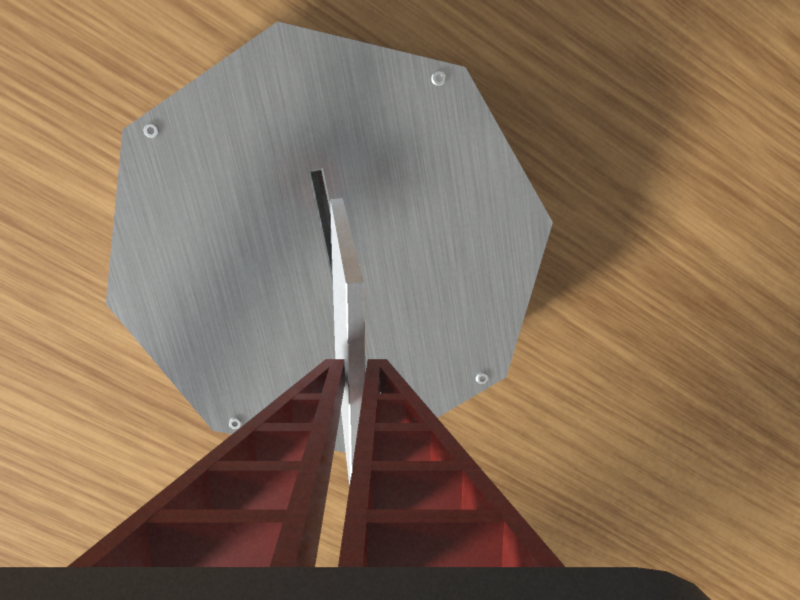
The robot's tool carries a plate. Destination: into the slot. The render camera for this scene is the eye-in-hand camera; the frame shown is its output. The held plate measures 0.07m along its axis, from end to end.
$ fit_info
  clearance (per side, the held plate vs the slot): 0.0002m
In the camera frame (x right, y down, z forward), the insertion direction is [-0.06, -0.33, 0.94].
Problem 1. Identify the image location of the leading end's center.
[338, 282]
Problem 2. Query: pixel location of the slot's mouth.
[330, 242]
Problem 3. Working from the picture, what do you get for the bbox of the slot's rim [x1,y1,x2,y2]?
[310, 170, 350, 309]
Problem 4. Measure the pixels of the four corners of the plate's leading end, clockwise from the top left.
[330, 198], [342, 198], [346, 358], [335, 358]
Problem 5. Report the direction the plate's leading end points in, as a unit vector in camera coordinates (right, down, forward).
[-0.14, -0.36, 0.92]
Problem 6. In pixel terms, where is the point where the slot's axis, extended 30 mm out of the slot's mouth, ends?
[327, 265]
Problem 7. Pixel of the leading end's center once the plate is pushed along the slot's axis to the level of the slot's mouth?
[341, 246]
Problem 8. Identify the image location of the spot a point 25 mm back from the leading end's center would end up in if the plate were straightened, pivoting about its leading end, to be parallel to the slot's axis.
[336, 310]
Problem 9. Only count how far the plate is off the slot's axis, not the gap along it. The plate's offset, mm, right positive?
3.8 mm
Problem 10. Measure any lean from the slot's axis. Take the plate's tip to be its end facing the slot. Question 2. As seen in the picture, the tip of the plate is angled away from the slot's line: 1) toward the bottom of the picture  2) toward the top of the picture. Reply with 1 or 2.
2
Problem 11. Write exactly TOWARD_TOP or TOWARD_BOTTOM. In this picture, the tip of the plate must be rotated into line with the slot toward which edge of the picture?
TOWARD_BOTTOM
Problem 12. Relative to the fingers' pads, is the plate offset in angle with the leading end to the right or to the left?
left
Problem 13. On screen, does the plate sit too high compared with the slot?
No
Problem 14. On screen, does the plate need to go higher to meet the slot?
Yes
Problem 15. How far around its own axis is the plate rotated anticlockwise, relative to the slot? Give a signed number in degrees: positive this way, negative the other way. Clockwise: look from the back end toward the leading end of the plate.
-10
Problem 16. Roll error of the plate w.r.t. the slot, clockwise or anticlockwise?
clockwise
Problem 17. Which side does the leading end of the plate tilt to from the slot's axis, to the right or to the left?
left
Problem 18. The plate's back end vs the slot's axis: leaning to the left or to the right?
right
